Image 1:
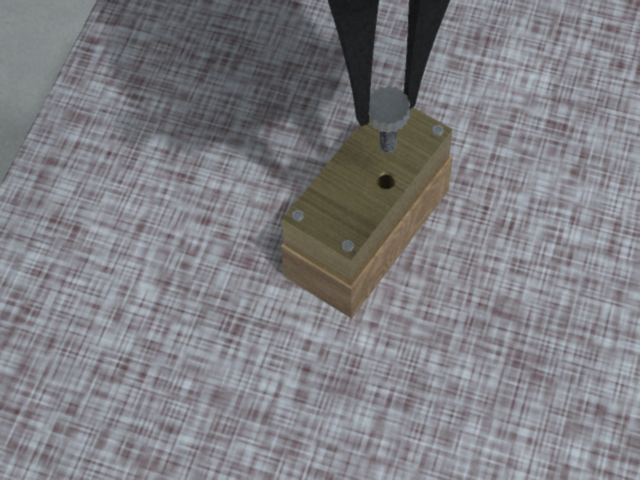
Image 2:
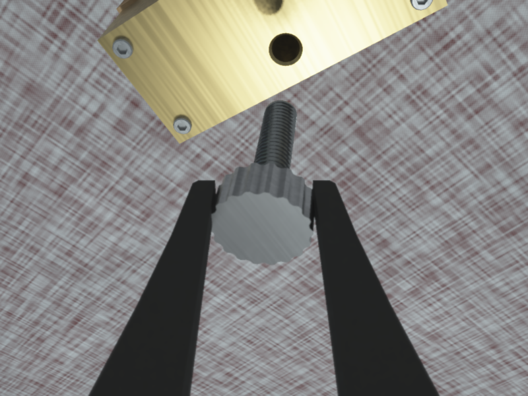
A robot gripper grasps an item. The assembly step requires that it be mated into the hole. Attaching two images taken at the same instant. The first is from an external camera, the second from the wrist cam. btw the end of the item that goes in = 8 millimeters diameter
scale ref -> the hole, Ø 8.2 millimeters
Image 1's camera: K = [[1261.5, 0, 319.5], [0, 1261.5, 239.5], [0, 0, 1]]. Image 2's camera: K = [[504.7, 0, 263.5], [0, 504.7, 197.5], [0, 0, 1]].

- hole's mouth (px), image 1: [386, 180]
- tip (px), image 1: [388, 145]
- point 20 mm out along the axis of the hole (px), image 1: [387, 159]
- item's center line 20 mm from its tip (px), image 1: [388, 125]
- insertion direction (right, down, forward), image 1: [0.02, 0.48, 0.88]
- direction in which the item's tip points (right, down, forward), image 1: [0.06, 0.39, 0.92]
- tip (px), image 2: [280, 113]
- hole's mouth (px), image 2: [285, 49]
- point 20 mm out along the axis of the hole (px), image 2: [284, 79]
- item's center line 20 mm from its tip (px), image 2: [271, 166]
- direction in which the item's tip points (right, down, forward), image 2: [0.12, -0.67, 0.73]
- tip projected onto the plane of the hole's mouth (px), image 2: [283, 55]
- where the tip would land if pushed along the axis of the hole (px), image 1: [386, 184]

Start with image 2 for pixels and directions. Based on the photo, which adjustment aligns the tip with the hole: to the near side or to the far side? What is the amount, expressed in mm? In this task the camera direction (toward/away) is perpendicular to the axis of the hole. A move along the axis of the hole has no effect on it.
2 mm to the near side

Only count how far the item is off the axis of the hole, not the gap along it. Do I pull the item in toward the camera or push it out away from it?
Pull it in toward the camera, 2 mm.

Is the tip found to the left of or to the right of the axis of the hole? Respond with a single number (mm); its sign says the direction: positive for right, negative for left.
-1

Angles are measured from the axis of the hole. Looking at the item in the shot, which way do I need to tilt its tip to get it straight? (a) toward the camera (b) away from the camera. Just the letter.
b

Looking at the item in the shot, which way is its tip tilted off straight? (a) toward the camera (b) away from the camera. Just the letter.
a

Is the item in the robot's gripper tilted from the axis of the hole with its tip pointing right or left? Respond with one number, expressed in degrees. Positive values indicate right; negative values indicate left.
4

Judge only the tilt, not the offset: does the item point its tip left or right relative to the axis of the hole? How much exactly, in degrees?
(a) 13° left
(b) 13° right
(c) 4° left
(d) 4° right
d
